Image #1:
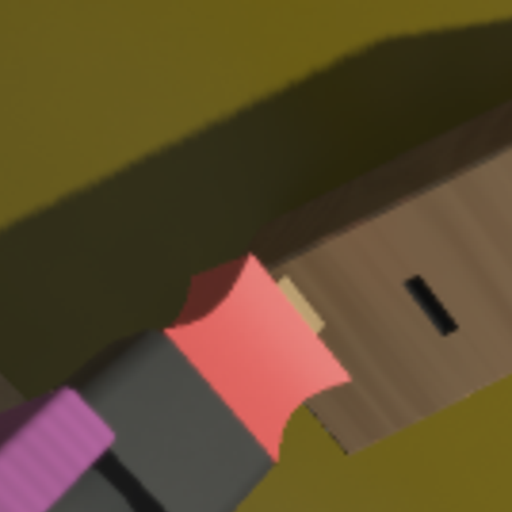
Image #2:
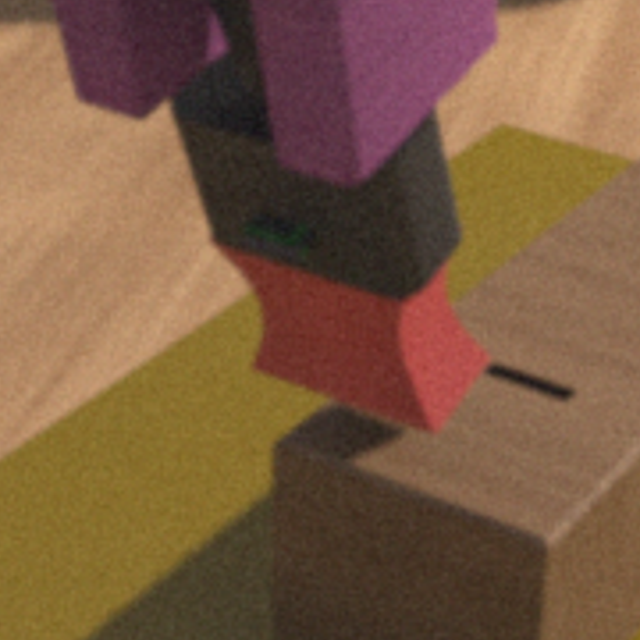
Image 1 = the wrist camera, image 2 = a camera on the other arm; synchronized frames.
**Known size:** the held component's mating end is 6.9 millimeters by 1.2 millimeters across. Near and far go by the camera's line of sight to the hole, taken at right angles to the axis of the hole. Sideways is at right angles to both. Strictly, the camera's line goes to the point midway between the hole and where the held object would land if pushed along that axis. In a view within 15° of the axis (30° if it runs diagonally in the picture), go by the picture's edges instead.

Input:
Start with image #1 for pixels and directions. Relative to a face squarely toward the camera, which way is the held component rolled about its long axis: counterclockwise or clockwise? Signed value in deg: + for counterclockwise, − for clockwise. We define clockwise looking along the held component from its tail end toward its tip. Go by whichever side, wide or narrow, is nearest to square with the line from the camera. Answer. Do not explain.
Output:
-18
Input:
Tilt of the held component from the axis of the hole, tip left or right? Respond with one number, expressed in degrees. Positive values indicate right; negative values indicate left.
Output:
12
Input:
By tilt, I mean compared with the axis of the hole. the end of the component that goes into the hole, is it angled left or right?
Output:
right
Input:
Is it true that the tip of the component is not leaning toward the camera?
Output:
No
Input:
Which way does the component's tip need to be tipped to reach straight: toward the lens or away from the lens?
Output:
Away from the lens, by 16°.
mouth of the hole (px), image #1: (431, 306)
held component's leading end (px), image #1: (301, 301)
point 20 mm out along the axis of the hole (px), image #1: (396, 393)
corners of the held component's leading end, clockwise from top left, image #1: (277, 278), (285, 274), (325, 325), (316, 328)
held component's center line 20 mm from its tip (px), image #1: (185, 413)
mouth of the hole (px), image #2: (529, 381)
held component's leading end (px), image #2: (381, 409)
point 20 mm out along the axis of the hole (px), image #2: (546, 158)
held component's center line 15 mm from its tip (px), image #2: (345, 275)
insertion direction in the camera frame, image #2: [-0.04, 0.87, 0.50]
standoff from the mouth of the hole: 0.4 mm
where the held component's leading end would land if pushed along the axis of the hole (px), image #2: (381, 413)
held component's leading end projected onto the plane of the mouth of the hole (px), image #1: (302, 300)
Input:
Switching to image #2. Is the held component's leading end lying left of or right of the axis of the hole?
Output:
left
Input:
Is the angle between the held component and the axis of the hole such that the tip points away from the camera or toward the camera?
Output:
away
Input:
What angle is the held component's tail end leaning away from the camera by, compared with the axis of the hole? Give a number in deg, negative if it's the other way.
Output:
-17
